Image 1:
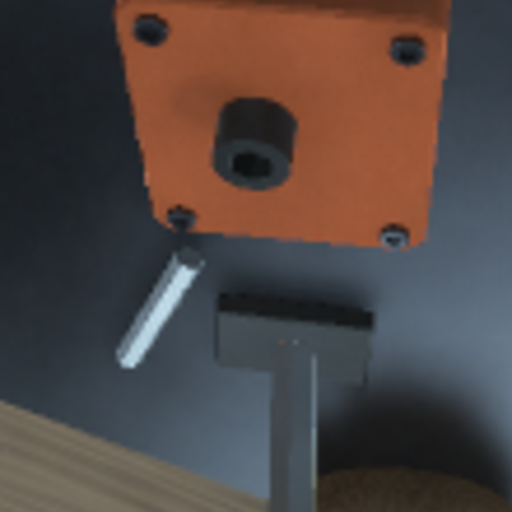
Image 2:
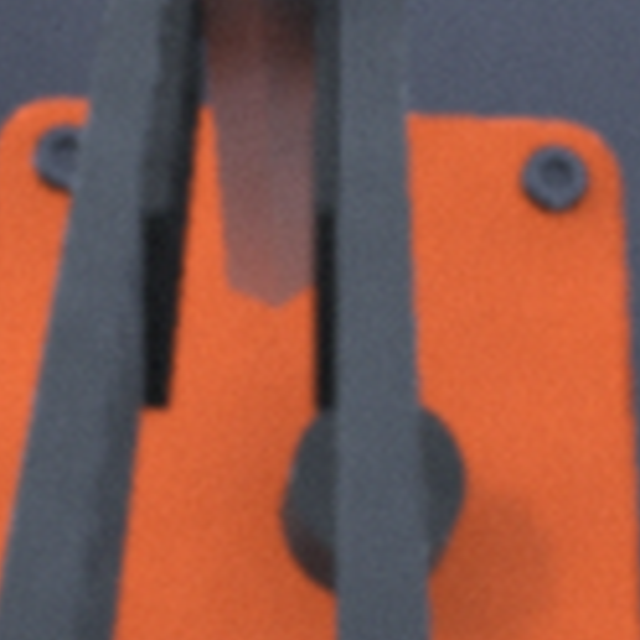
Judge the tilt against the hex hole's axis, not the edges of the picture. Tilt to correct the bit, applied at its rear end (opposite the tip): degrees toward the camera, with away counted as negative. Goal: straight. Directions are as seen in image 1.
-4°

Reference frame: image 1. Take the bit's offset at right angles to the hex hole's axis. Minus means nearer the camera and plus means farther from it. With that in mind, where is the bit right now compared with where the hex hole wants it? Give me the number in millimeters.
+1.6 mm

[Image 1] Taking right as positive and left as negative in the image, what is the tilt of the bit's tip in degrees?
-6°

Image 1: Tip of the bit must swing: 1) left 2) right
2

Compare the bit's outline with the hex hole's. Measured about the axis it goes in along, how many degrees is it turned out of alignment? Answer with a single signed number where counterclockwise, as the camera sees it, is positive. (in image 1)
+6 degrees

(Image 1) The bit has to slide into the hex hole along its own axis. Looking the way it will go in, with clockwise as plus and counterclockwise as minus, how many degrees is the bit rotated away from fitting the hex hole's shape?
-6°

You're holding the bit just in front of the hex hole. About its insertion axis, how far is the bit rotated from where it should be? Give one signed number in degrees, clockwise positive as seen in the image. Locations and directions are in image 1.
-6°

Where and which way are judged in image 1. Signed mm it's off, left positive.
-10.6 mm
